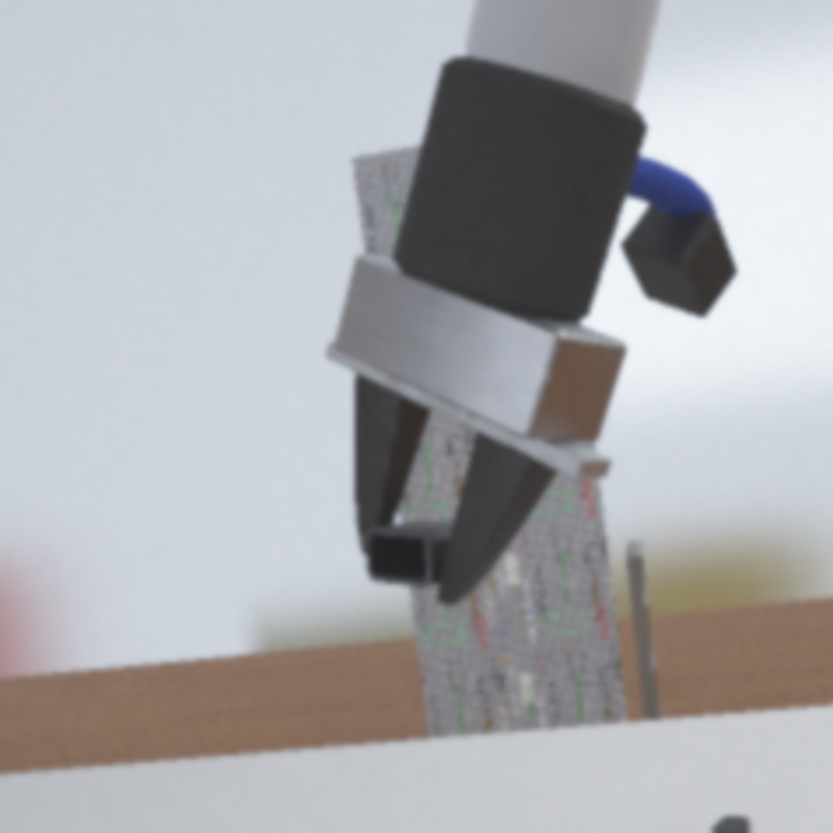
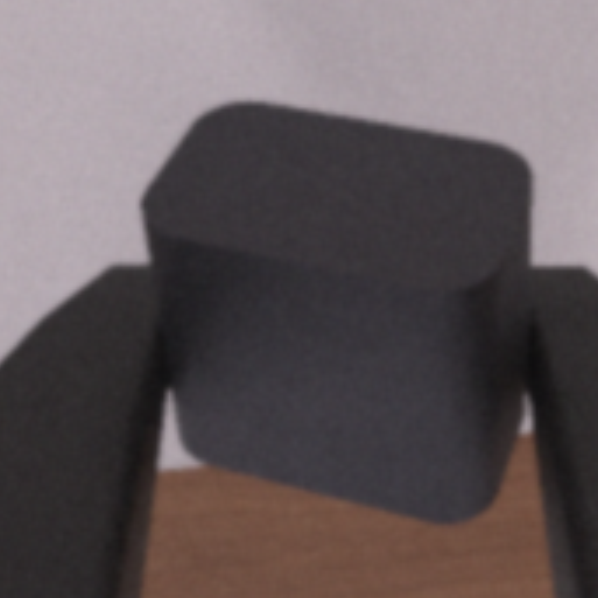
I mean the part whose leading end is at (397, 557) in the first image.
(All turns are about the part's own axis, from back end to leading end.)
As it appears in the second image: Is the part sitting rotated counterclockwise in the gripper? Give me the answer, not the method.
No

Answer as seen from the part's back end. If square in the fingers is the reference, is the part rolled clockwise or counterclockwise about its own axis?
Clockwise

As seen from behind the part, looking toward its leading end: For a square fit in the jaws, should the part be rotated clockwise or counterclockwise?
Counterclockwise
